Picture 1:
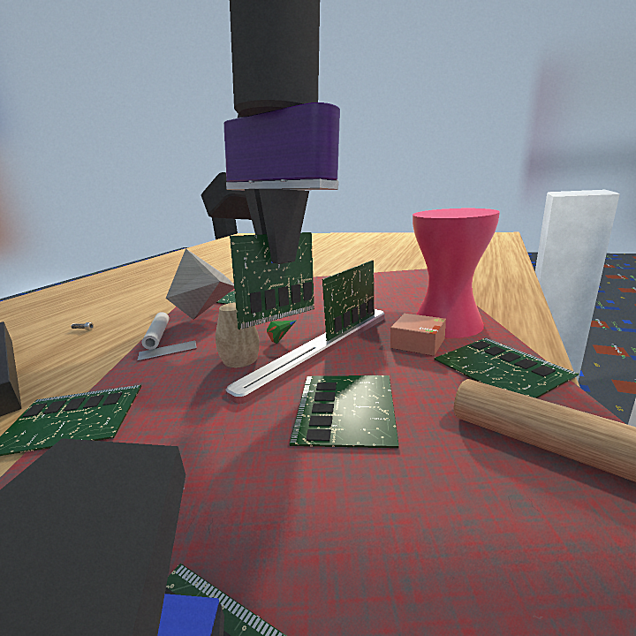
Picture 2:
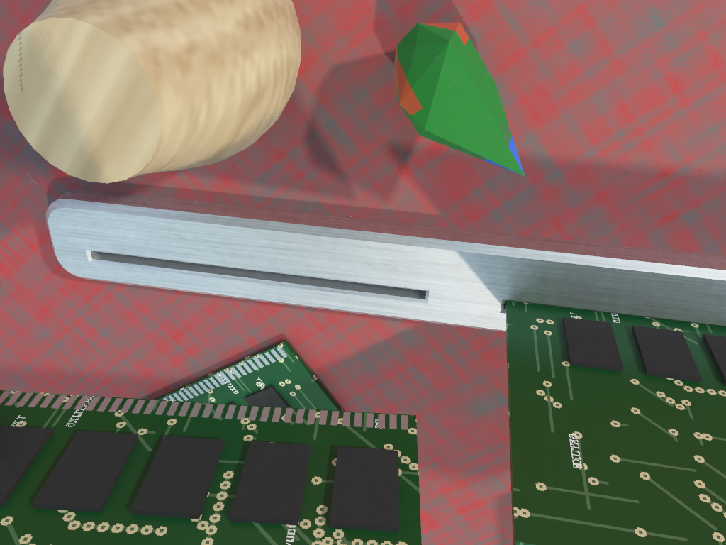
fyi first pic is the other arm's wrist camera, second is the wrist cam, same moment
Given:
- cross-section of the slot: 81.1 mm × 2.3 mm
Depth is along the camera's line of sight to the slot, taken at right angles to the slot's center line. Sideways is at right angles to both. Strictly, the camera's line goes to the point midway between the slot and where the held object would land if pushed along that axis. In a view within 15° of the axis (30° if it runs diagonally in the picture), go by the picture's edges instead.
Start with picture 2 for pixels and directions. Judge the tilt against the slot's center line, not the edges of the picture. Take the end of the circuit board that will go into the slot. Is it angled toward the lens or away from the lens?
Away from the lens
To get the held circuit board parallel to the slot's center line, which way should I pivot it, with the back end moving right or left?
Left
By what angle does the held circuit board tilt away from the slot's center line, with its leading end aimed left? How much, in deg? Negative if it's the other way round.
5
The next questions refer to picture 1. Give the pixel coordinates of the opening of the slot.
(282, 365)
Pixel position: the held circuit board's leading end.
(279, 318)
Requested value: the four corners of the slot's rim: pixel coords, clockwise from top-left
(244, 386), (312, 347), (314, 348), (246, 387)
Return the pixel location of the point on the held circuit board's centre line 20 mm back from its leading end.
(278, 293)
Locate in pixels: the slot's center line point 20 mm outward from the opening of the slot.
(279, 344)
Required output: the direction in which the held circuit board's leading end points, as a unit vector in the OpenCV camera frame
[0.03, 0.97, 0.24]
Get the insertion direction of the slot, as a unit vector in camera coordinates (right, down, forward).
[0.07, 0.93, 0.37]
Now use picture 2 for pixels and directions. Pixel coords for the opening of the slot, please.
(251, 275)
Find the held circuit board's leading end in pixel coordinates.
(187, 404)
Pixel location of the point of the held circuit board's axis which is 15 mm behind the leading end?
(159, 467)
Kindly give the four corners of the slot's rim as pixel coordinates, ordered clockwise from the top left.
(93, 252), (420, 291), (420, 300), (95, 260)
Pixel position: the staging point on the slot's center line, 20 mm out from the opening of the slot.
(220, 325)
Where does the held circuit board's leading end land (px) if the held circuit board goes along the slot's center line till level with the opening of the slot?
(261, 280)
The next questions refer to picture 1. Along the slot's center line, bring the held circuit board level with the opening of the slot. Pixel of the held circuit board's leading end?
(285, 364)
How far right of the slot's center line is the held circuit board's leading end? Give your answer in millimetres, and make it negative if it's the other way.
2.3
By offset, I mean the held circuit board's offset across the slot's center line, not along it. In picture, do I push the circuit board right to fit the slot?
No
